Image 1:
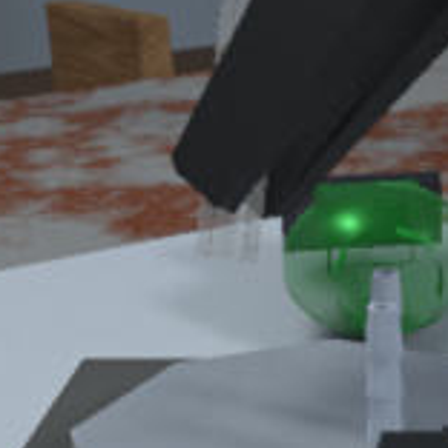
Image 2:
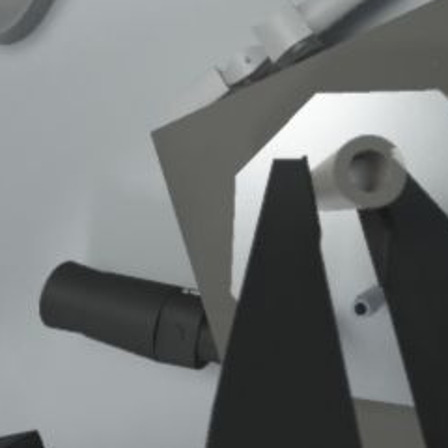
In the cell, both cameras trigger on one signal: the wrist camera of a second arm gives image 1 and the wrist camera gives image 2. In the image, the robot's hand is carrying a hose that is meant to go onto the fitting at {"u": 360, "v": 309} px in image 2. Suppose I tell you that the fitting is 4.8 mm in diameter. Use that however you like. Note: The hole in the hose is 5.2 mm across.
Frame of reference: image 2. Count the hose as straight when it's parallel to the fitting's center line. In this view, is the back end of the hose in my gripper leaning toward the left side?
No
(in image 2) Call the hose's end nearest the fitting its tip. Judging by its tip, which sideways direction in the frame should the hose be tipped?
Right
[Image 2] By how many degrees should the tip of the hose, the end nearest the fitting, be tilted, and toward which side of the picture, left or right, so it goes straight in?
20° to the right
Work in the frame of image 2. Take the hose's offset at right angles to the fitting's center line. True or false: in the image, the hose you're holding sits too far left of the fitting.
True
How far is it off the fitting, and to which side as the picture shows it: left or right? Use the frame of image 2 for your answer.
5.9 mm to the left
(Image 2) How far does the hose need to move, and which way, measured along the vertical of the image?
22.5 mm toward the bottom
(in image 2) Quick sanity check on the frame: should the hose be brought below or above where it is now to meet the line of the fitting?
Below
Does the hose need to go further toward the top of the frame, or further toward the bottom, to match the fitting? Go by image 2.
Further toward the bottom
